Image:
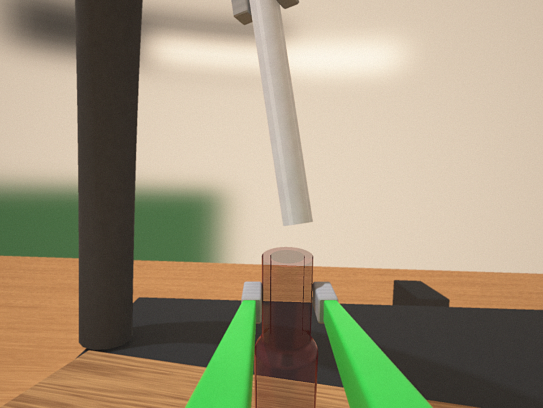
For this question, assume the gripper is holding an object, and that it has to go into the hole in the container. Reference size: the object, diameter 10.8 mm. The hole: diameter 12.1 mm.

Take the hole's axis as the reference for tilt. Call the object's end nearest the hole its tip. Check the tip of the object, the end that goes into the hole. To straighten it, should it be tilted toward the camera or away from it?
Away from it

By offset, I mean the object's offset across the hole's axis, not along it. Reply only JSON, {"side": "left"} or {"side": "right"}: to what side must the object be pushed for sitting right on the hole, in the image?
{"side": "left"}

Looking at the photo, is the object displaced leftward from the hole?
No

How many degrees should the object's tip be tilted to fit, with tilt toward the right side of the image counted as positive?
-9.6°

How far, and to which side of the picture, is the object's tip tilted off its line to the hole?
9.6° to the right

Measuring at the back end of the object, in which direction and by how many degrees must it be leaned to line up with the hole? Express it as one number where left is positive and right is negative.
-9.6°

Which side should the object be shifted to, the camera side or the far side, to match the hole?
The camera side, 5 mm.
